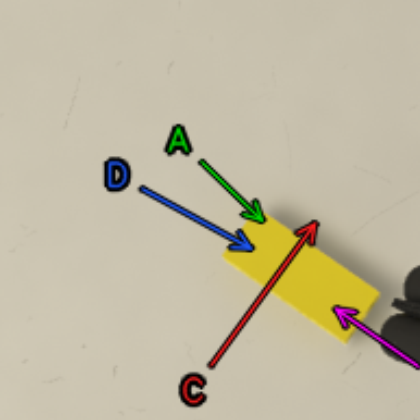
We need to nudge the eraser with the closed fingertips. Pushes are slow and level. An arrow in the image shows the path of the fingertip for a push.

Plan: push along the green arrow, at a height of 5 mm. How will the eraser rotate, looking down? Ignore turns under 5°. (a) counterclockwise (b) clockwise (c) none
c
